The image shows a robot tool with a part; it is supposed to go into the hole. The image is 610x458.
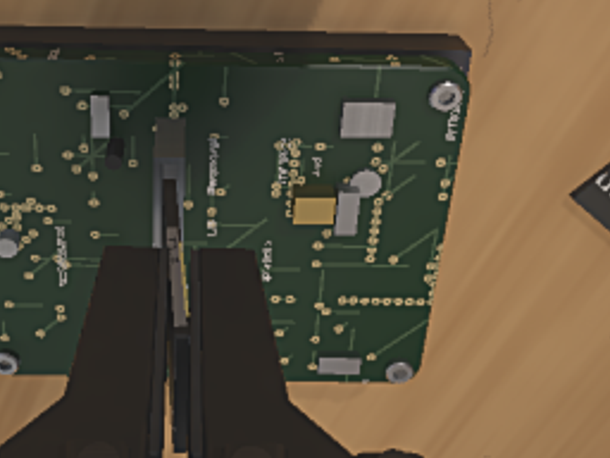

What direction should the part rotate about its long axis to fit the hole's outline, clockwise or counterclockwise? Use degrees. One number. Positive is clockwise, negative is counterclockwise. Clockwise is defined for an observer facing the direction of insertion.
0.0
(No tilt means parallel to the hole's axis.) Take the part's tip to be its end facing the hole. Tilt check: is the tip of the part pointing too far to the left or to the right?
left
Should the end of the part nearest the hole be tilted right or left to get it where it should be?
right
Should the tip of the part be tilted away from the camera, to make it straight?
Yes
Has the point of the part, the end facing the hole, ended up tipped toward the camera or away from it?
Toward the camera
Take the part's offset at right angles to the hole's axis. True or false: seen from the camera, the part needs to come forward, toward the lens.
False
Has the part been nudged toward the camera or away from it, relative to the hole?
Toward it
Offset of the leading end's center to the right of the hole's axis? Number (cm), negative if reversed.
0.0
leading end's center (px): [168, 232]
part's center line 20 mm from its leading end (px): [175, 325]
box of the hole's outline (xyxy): [160, 163, 177, 273]
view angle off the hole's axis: 38.4°
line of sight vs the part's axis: 43.1°
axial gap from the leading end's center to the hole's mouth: 0.6 cm
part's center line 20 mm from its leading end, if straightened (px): [164, 319]
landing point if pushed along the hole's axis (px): [169, 212]
